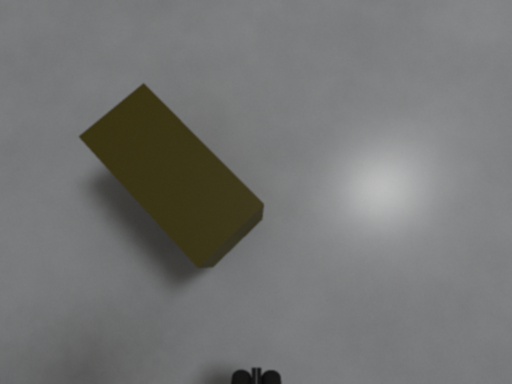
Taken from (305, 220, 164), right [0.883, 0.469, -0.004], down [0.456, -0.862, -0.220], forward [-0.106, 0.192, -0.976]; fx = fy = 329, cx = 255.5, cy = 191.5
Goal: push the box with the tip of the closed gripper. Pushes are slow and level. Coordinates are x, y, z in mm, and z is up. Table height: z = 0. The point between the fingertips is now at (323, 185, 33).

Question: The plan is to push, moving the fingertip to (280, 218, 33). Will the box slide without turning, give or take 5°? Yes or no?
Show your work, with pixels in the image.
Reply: The push goes from (256, 378) to (200, 240).
In the image, it goes mostly up.
The center of mass is at (181, 182). Projected to the push's height, it's at (174, 175).
The push's line passes through the center of mass.
Pushing up, through the center of mass, slides it with almost no turn.
Answer: Yes
